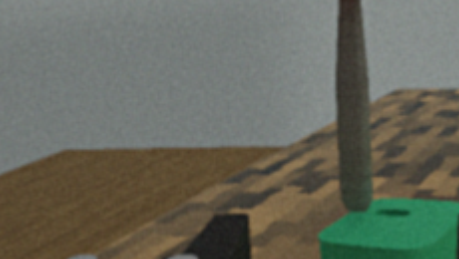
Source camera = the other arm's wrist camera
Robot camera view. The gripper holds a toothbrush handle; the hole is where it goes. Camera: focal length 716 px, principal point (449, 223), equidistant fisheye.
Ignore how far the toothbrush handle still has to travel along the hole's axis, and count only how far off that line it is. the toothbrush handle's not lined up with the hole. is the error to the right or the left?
to the left
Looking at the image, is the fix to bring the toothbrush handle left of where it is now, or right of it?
The fix is to bring it right.
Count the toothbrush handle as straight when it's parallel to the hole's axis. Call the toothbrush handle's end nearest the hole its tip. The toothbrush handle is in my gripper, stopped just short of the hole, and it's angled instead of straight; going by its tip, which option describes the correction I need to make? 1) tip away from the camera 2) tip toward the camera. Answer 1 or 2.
1
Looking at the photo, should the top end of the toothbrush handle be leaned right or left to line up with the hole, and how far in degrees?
Left, 2°
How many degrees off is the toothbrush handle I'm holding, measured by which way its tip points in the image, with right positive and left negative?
-2°
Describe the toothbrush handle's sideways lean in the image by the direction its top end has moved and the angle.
Right, 2°
